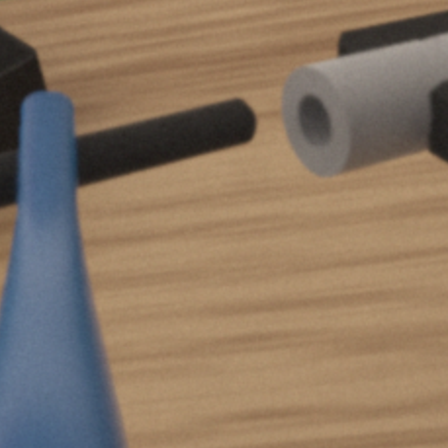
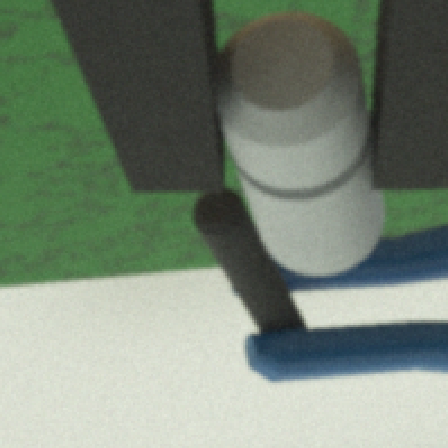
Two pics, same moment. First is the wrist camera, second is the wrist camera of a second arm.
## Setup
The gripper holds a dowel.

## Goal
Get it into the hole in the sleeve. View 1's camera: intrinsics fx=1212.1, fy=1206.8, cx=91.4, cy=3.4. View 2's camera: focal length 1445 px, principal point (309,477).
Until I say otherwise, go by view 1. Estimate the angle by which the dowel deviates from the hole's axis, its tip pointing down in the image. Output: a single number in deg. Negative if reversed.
-1
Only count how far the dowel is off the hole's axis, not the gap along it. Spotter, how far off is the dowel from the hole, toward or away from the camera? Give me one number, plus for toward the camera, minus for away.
-10 mm
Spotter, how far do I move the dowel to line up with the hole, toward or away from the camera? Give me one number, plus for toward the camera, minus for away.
+10 mm
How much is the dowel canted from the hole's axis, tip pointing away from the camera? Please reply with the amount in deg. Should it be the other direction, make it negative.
5
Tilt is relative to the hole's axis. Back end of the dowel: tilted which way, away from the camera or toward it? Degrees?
Toward the camera, 5°
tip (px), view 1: (247,119)
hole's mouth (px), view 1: (314,121)
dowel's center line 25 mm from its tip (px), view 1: (30,173)
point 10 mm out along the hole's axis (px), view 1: (224,143)
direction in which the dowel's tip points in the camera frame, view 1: [0.86, -0.15, 0.49]
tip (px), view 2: (215,206)
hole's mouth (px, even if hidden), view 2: (321,217)
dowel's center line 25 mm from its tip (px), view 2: (278,318)
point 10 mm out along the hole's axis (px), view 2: (333,265)
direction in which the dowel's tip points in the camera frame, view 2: [-0.20, -0.29, -0.94]
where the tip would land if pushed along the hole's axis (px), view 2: (212,199)
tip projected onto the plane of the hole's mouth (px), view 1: (259,116)
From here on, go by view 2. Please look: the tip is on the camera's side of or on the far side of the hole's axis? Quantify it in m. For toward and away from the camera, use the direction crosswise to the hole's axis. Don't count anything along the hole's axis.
far side, 0.005 m
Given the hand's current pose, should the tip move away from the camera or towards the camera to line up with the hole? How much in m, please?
towards, 0.005 m
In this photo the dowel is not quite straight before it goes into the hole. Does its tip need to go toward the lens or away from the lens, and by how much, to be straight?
Toward the lens, 3°
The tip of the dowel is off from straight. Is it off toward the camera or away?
away
